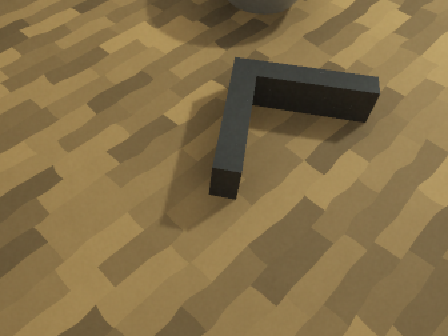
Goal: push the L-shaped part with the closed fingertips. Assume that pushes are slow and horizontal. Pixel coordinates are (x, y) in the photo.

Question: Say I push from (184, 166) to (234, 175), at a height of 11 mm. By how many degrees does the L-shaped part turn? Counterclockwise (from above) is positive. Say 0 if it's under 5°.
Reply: 16

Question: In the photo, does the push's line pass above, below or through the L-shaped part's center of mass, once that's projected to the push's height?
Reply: Below it

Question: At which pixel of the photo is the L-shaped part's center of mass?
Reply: (270, 108)

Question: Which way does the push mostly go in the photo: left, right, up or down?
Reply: right
